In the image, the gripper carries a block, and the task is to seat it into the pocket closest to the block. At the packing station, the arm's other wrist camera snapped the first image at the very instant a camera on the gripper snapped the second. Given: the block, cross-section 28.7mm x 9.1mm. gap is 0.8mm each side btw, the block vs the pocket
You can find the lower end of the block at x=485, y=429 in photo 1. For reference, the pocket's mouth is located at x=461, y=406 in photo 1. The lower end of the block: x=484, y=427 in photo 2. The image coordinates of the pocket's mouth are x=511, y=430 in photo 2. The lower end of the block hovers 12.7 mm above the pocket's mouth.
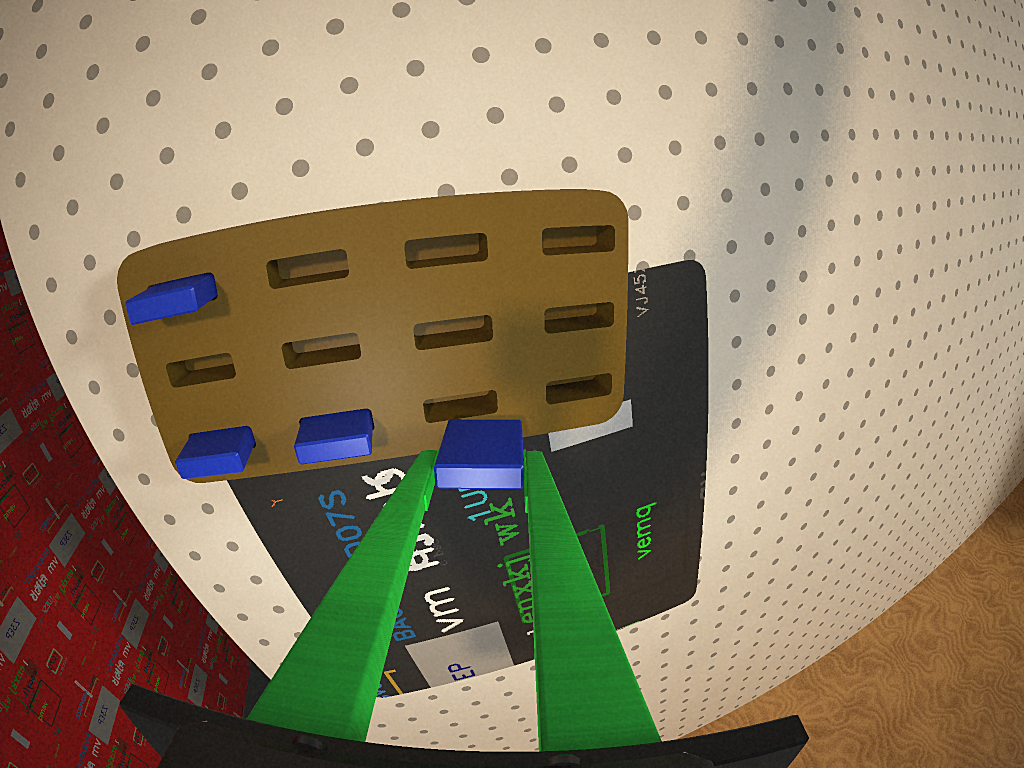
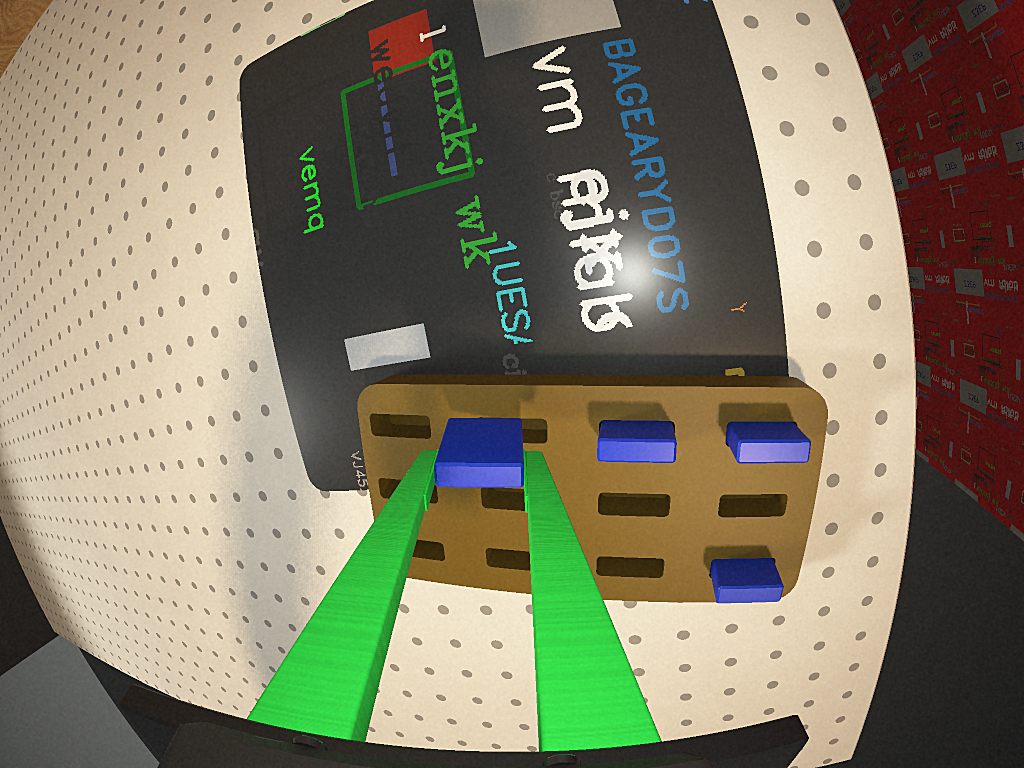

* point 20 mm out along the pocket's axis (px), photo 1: x=469, y=429
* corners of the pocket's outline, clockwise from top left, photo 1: x=422, y=400, x=496, y=389, x=498, y=412, x=425, y=423
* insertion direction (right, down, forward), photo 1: [-0.24, -0.39, 0.89]
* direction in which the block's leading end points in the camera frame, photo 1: [0.00, -0.32, 0.95]
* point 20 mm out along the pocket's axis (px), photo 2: x=498, y=446
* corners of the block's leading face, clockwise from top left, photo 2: x=450, y=419, x=519, y=419, x=519, y=436, x=451, y=436
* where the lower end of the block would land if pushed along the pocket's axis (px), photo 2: x=493, y=418
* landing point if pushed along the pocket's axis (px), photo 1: x=479, y=414
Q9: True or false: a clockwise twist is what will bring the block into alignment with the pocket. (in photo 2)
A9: False
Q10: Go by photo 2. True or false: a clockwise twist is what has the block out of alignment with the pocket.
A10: True
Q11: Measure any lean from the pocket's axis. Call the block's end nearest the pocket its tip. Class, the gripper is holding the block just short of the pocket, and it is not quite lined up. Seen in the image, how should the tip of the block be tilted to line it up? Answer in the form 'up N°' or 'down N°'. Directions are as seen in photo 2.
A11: down 5.2°
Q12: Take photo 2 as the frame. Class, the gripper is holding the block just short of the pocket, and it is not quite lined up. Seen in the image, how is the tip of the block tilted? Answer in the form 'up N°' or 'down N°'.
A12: up 5.2°
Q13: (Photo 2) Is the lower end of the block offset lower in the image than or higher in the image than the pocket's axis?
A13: higher
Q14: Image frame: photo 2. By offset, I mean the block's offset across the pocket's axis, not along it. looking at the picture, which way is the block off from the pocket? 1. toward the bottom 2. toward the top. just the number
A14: 2
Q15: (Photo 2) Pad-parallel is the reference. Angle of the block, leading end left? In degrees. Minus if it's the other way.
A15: 0.0
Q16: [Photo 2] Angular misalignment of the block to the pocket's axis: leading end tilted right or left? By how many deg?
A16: left, 13.8°
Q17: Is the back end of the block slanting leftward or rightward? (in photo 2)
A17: It slants rightward.
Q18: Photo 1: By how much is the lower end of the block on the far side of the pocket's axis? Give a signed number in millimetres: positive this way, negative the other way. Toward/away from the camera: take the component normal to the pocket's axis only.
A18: 6.4
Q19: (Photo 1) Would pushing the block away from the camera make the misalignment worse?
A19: Yes
